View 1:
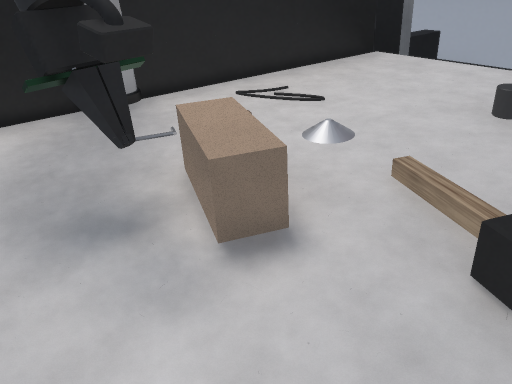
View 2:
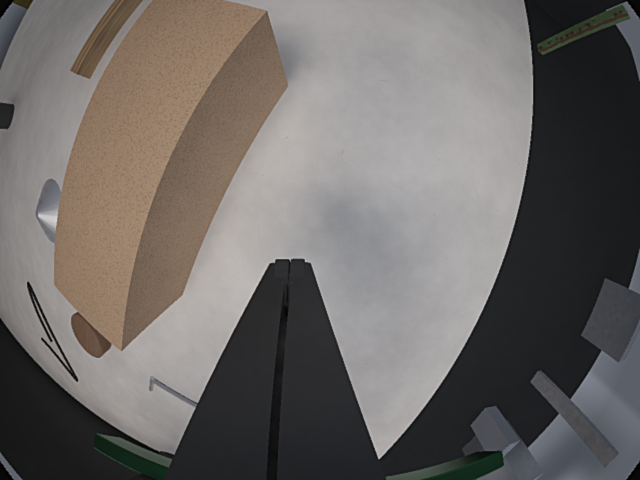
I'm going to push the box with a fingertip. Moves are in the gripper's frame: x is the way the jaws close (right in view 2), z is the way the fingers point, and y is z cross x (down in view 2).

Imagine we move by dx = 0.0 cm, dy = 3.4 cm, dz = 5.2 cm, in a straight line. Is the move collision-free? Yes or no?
Yes

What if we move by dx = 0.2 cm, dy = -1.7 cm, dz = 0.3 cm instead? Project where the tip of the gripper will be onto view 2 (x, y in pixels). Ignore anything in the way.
(292, 230)

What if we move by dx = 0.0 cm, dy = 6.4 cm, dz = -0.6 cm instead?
(301, 340)
